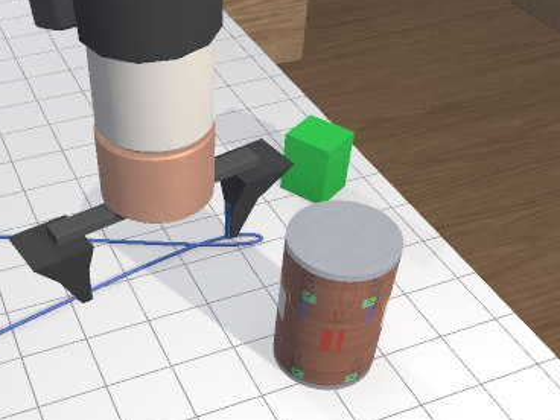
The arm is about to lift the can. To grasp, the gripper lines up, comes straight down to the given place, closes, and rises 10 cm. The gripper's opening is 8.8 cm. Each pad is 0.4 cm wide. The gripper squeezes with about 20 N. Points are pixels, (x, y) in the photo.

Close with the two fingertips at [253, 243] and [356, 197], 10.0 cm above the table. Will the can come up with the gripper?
No.
